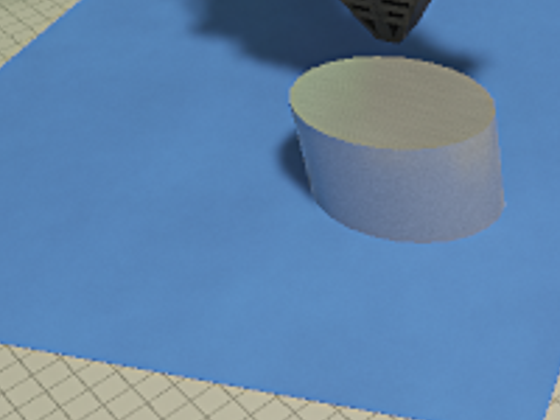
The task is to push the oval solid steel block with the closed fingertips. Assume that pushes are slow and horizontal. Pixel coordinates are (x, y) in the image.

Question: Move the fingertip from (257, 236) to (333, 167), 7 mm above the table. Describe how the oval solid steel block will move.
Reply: It slides, and turns clockwise by about 15° (seen from above).
